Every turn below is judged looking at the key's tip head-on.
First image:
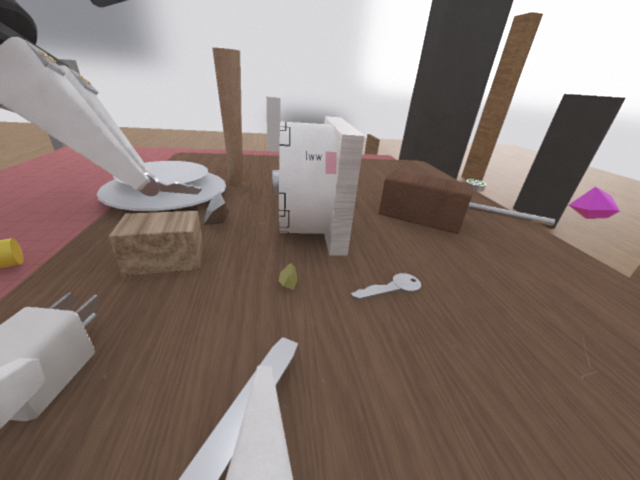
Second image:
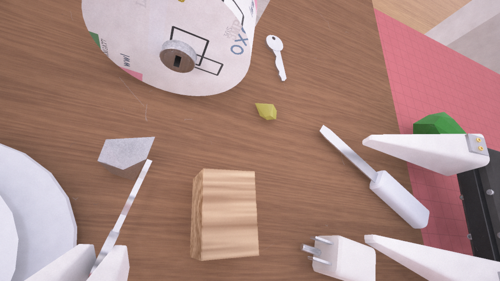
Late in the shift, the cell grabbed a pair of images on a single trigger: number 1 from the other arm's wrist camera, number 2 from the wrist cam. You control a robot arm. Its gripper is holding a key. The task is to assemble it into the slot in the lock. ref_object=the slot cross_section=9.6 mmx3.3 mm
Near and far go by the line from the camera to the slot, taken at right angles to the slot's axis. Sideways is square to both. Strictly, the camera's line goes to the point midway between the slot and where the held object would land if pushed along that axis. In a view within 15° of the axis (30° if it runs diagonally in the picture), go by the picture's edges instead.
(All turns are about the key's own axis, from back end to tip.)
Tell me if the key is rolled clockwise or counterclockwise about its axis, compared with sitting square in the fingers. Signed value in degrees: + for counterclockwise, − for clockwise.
24
